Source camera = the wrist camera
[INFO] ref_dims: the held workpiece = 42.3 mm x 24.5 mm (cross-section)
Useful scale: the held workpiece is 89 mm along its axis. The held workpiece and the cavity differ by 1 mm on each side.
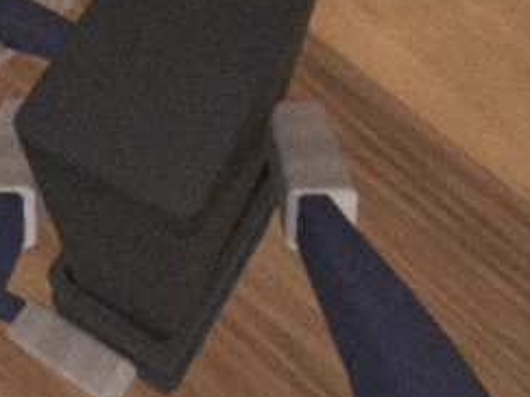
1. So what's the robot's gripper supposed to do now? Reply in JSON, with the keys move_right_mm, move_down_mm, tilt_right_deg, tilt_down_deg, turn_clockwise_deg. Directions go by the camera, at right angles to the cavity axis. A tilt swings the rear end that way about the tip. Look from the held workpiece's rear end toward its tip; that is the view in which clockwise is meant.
{"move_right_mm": -0.3, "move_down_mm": -0.2, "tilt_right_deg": 0, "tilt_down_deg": 0, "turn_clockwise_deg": 4}

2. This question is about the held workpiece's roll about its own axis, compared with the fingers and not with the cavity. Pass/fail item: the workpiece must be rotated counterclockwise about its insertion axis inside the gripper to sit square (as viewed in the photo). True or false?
True

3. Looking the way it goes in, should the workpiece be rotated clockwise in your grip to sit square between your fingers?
No

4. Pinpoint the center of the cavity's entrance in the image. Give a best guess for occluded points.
[172, 215]

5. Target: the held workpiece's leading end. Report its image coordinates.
[173, 216]

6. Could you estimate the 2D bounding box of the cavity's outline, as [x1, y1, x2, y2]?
[57, 99, 277, 349]

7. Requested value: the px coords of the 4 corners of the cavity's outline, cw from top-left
[175, 99], [277, 161], [168, 349], [57, 274]

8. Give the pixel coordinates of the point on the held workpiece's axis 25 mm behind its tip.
[175, 180]

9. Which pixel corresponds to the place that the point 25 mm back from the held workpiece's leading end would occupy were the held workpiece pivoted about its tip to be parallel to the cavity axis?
[175, 180]
